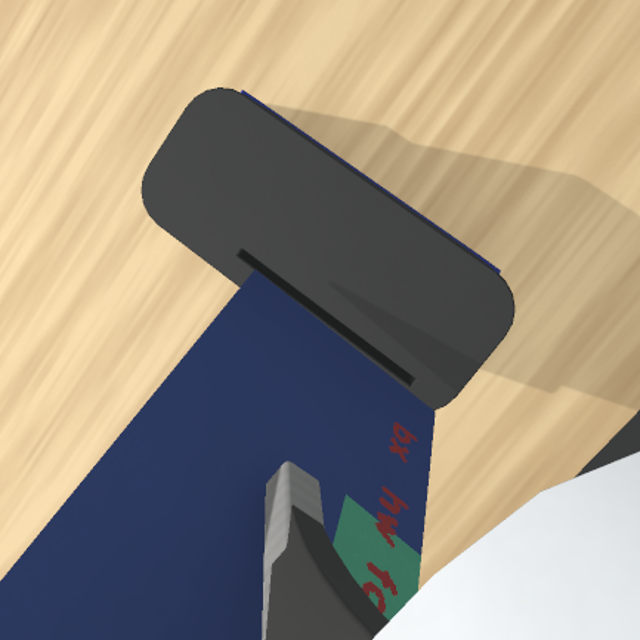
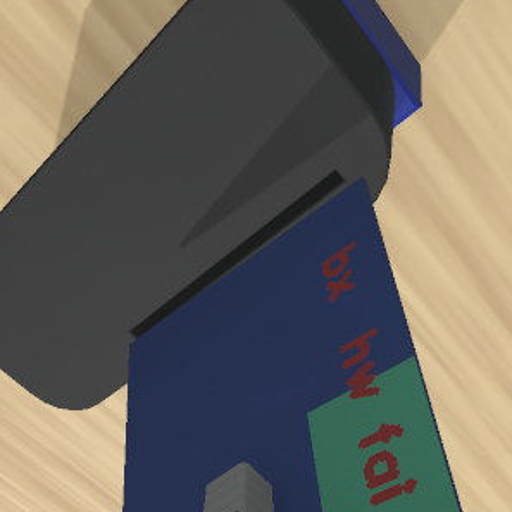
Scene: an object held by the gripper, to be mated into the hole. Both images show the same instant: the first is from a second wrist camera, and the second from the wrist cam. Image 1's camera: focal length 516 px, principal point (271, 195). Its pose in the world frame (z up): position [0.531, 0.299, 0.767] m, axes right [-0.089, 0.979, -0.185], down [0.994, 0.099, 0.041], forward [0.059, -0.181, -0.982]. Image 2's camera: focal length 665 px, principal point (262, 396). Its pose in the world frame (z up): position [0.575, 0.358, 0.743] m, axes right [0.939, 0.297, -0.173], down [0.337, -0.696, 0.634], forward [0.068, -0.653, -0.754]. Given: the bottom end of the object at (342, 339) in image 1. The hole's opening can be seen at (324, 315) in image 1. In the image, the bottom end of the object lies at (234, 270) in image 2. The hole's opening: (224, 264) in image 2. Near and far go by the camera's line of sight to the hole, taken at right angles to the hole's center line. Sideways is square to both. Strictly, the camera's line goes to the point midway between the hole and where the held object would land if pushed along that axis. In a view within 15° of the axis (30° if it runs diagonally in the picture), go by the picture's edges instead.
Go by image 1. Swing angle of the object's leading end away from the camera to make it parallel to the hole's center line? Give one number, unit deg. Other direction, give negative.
19.3

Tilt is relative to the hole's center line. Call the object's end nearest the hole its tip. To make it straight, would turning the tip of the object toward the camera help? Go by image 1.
No

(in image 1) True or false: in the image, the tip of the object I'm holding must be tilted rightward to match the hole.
False

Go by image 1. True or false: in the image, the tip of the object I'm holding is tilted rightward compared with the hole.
True

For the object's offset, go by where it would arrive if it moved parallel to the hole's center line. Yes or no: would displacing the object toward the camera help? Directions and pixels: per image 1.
Yes

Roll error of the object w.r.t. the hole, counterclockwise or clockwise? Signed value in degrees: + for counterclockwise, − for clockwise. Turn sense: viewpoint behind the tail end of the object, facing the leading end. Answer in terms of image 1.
-2.5

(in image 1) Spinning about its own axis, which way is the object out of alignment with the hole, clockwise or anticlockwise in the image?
It's out clockwise.
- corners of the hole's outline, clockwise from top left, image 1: (242, 249), (415, 379), (410, 385), (237, 255)
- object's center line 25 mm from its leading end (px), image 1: (314, 413)
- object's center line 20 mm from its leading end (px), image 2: (242, 359)
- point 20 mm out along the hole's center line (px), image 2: (198, 322)
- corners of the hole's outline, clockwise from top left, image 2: (129, 331), (335, 170), (343, 181), (137, 338)
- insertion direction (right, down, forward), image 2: [0.17, -0.63, 0.75]
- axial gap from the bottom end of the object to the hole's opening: 10 mm
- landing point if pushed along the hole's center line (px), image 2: (244, 244)
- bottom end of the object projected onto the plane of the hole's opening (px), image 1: (344, 328)

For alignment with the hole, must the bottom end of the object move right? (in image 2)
no

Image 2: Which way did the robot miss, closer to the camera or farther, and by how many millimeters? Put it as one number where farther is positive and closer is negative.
-6 mm

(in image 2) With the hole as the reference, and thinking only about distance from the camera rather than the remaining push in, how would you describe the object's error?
Closer to the camera than the target
